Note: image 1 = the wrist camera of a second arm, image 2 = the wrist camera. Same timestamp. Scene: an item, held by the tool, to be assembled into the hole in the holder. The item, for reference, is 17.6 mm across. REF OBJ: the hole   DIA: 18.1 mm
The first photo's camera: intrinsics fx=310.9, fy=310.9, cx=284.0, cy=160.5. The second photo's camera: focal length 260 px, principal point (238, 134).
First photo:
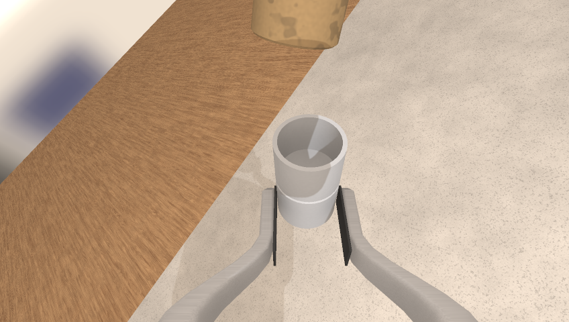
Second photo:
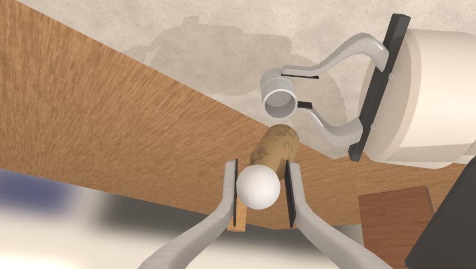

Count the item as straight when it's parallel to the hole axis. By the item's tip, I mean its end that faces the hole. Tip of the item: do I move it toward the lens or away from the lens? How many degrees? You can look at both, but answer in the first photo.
Away from the lens, 19°

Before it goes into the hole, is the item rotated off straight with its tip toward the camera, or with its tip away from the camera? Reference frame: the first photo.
It's rotated with its tip toward the camera.

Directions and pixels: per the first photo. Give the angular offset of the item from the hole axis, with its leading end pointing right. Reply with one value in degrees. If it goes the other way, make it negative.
-9

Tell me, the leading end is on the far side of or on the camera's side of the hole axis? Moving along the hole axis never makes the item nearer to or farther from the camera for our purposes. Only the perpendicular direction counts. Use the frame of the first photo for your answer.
Far side

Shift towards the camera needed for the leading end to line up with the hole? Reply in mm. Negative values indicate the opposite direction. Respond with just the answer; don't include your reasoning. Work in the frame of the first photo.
+1.5
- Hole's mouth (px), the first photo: (309, 140)
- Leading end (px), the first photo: (294, 36)
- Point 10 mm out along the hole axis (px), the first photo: (311, 114)
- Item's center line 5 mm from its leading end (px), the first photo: (298, 9)
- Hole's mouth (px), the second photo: (280, 105)
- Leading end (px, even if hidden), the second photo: (281, 140)
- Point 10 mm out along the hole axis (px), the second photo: (281, 113)
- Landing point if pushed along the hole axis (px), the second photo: (276, 111)
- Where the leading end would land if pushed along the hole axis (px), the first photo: (294, 136)

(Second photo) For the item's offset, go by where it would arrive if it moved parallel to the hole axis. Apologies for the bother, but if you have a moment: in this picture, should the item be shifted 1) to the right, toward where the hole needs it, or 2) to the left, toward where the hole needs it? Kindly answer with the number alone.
1

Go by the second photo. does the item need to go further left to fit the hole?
no
